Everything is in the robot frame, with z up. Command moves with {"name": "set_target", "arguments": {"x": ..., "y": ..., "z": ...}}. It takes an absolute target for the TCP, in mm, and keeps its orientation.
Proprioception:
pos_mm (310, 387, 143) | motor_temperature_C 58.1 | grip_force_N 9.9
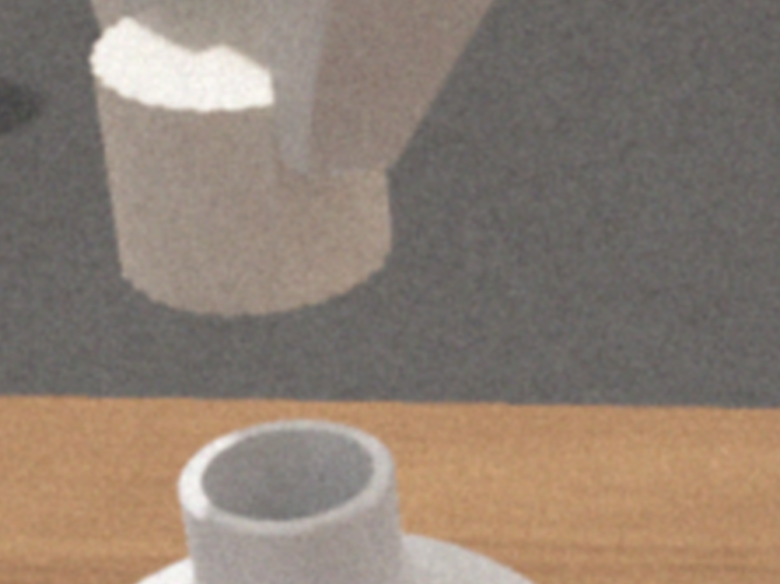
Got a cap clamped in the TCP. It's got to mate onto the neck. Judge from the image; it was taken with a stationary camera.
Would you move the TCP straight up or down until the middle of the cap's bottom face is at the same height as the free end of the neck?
{"name": "set_target", "arguments": {"x": 310, "y": 387, "z": 109}}
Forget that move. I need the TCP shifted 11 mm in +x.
{"name": "set_target", "arguments": {"x": 321, "y": 387, "z": 143}}
